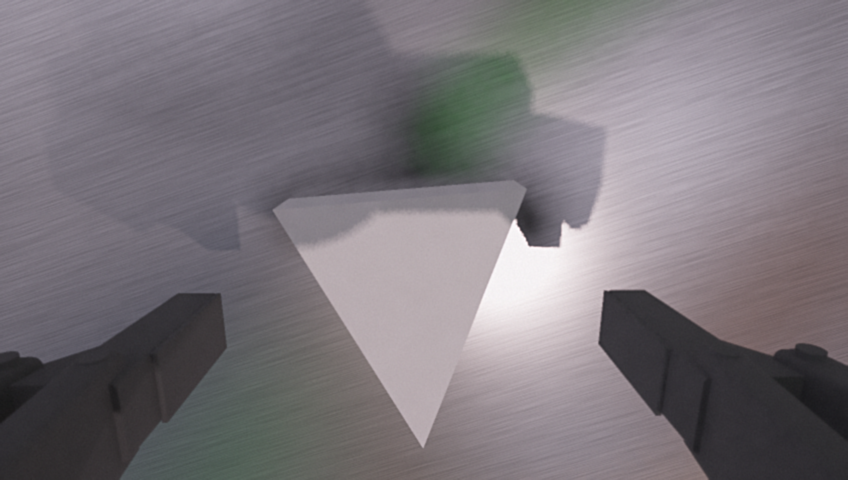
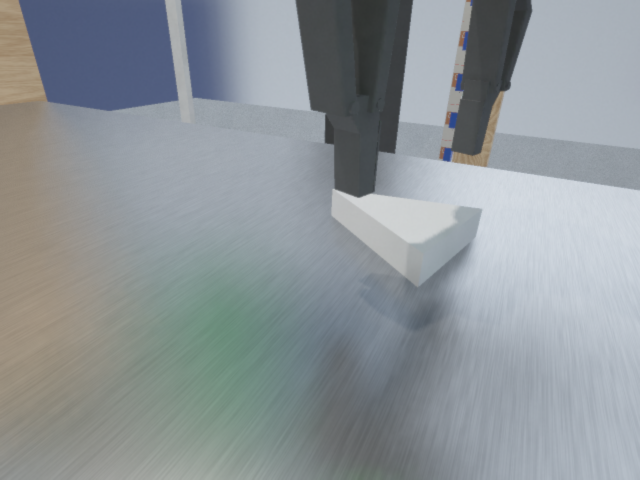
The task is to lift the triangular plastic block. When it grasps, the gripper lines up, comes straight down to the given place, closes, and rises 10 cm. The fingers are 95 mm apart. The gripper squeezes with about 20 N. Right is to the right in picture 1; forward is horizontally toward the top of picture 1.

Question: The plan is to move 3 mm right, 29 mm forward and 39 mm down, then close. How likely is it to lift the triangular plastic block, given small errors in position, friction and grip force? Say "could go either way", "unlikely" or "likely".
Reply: could go either way
